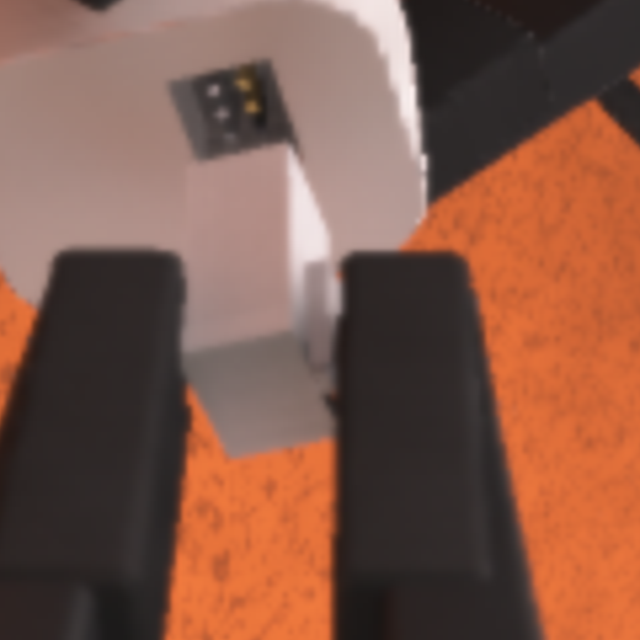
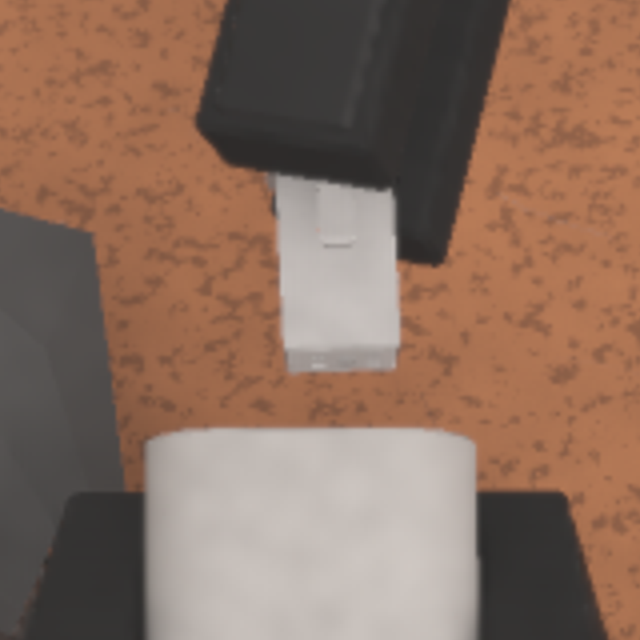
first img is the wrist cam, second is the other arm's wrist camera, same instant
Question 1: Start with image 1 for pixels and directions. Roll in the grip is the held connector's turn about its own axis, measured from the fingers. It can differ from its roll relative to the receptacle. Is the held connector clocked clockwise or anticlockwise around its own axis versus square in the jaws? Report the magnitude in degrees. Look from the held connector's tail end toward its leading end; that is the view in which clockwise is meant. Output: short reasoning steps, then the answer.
Across its leading end, its midline runs from (210, 208) to (309, 186)
Square in the fingers, that would run from (207, 198) to (311, 196)
So it's rolled about 16° anticlockwise
=> Anticlockwise, 16°

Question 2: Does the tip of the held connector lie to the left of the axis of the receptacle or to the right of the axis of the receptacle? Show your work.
Leading end at (259, 197), receptacle at (236, 122)
Gap along the axis ≈ 6.7 mm
Pushed straight in, it lands at (256, 129)
Its miss has a component of 19.7 px to the right
Scale that way ≈ 15.52 px/mm
Offset = 19.7 / 15.52 = 1.3 mm
=> Right

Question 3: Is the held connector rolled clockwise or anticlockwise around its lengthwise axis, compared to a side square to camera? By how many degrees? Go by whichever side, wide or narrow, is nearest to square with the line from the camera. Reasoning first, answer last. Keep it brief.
Across its leading end, its midline runs from (210, 208) to (309, 186)
Square to the camera, that would run from (207, 196) to (311, 197)
So it's rolled about 18° anticlockwise
=> Anticlockwise, 18°

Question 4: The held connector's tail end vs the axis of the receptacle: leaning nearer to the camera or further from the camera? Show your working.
Leading end at (259, 197)
10 mm back along its center line: (259, 314)
If it were straight, that would be at (264, 307)
The difference has a component of 6.5 px further from the camera
At about 12.0 px/mm, that's 6.5 / 12.0 = 0.5 mm
Its tail end leans asin(0.5 / 10) = 3° that way, so its leading end points nearer to the camera
=> Further

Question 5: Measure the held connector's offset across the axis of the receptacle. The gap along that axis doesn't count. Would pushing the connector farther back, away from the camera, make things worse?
Yes

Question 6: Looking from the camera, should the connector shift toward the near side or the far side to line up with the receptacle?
Near side
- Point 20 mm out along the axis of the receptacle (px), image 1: (244, 340)
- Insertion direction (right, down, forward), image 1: [-0.08, -0.73, 0.68]
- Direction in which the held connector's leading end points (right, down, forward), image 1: [-0.05, -0.77, 0.64]
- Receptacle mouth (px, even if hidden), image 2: (355, 452)
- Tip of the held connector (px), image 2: (342, 361)
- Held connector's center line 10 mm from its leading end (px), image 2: (335, 229)
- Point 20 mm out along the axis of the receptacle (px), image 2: (353, 188)
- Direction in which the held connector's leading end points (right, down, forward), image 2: [0.06, 0.99, -0.11]
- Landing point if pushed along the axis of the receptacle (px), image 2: (342, 450)
